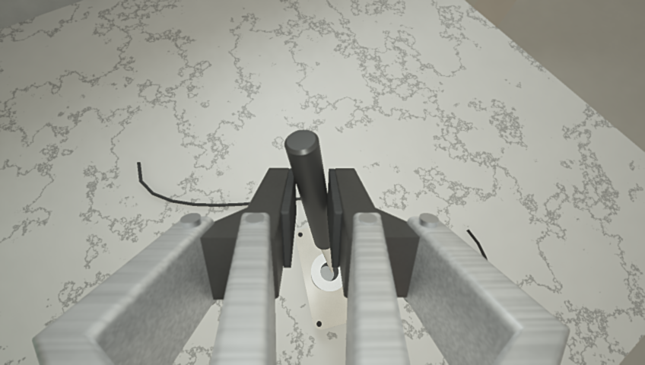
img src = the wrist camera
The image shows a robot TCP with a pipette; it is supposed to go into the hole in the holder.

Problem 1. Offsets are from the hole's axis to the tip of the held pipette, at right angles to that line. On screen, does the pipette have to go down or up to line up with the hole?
Up
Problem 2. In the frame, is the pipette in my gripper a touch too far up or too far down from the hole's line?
down
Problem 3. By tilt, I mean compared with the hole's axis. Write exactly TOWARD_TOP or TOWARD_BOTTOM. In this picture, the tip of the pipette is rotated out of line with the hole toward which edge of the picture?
TOWARD_BOTTOM
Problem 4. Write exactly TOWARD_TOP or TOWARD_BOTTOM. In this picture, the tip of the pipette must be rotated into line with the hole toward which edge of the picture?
TOWARD_TOP
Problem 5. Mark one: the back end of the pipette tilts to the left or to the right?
left
